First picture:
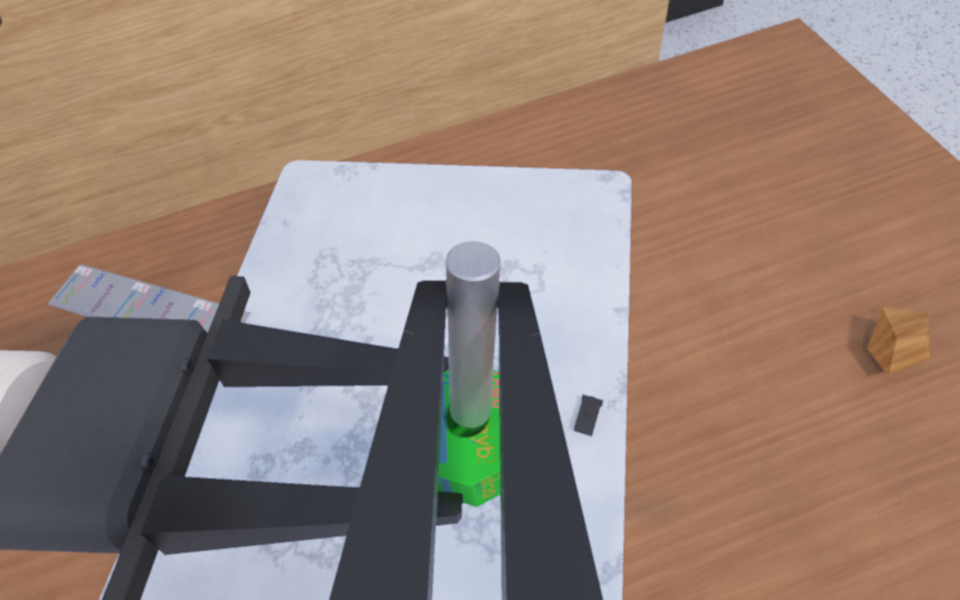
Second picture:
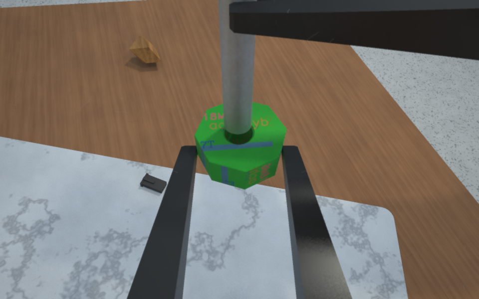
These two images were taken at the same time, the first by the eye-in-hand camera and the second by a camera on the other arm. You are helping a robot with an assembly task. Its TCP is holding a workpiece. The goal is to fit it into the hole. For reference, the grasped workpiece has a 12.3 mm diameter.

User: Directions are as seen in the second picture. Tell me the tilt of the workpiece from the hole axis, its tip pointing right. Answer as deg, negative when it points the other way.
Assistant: 0
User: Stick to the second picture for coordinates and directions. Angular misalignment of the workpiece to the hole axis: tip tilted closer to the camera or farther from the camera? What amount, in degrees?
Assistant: closer, 7 deg
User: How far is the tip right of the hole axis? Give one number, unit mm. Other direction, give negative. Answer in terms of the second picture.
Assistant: -0.5
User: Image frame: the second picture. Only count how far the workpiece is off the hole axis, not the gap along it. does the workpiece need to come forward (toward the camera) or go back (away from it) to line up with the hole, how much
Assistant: forward, 1.6 mm
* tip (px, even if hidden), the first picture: (470, 410)
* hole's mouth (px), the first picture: (466, 416)
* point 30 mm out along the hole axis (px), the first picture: (452, 361)
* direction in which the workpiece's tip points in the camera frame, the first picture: [-0.02, 0.65, 0.76]
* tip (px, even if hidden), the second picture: (237, 125)
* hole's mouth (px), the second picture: (238, 131)
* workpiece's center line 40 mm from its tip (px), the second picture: (237, 43)
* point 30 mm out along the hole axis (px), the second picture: (239, 82)
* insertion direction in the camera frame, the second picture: [-0.01, 0.57, 0.82]
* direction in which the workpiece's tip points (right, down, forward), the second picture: [0.00, 0.67, 0.75]
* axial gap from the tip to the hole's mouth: 2.8 mm
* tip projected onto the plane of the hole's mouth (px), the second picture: (237, 129)
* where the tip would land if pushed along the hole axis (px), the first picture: (471, 415)
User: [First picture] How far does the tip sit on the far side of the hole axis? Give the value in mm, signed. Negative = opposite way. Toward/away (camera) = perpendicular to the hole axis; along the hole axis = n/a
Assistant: 0.1
